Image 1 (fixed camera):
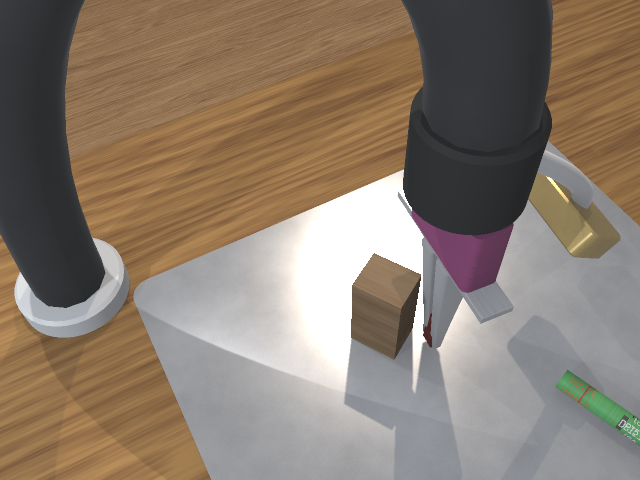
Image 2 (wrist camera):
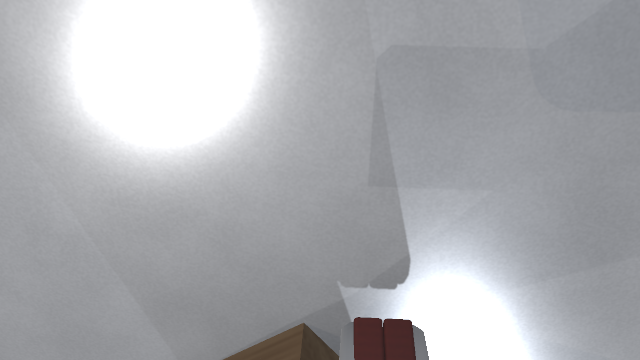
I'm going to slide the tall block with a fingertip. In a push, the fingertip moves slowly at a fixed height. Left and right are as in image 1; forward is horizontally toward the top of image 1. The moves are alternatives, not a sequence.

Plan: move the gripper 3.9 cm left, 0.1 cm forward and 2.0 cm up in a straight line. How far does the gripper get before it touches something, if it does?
About 0.6 cm

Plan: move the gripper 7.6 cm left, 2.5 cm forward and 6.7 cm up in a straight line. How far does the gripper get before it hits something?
About 0.6 cm
